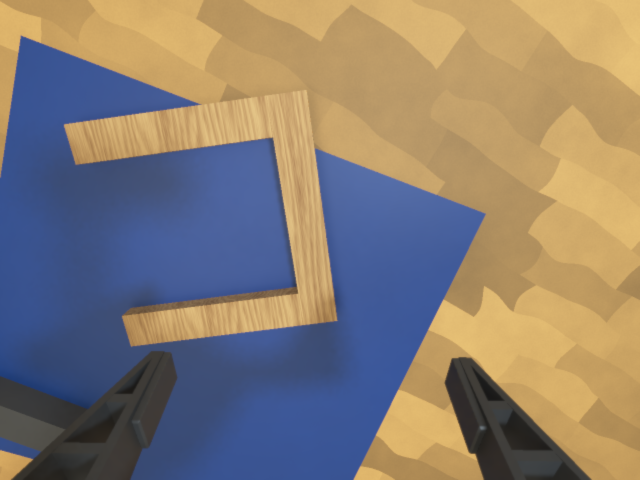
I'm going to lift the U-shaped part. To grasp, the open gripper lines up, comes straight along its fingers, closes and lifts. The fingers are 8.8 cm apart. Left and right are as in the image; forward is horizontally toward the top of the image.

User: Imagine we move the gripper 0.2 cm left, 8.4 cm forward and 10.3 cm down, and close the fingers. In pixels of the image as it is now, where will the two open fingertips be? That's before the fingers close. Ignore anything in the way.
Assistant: (227, 111) and (392, 116)

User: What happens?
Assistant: The fingers miss it, and close on air.

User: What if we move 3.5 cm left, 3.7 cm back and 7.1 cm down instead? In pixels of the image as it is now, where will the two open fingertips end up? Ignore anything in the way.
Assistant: (166, 347) and (330, 350)

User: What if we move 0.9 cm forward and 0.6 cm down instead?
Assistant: (178, 331) and (444, 337)

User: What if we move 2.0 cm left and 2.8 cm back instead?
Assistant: (123, 436) and (381, 440)

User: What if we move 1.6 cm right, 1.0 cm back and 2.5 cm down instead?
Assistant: (243, 348) and (464, 353)

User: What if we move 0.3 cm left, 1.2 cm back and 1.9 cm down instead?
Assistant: (189, 363) and (420, 367)

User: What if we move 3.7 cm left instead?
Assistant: (58, 365) and (332, 370)

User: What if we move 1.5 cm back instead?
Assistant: (179, 404) and (443, 409)

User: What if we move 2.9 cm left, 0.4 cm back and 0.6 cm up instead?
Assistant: (77, 388) and (361, 394)
